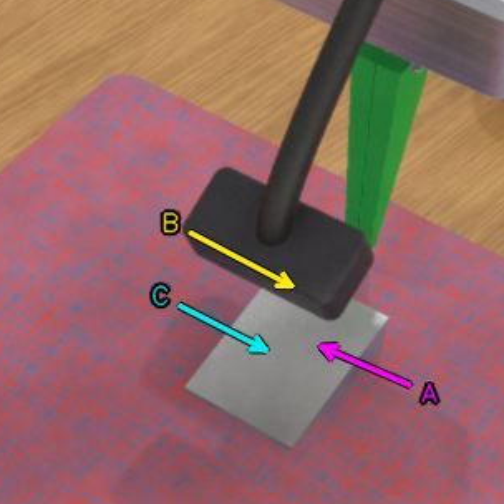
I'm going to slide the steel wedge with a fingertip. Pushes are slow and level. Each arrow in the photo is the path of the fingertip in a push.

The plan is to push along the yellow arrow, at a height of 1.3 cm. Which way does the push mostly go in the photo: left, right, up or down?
right

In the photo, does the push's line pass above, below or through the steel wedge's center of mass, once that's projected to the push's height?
Above it

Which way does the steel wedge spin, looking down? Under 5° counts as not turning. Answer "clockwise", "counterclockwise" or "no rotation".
clockwise
